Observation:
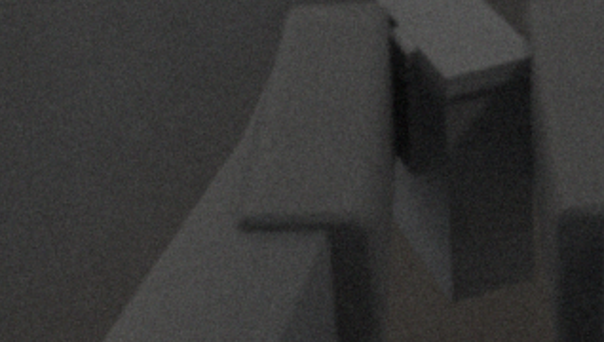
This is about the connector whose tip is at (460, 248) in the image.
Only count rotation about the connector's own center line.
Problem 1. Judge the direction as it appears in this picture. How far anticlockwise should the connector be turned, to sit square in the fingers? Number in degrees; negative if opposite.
-24

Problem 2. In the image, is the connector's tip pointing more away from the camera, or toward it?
Away
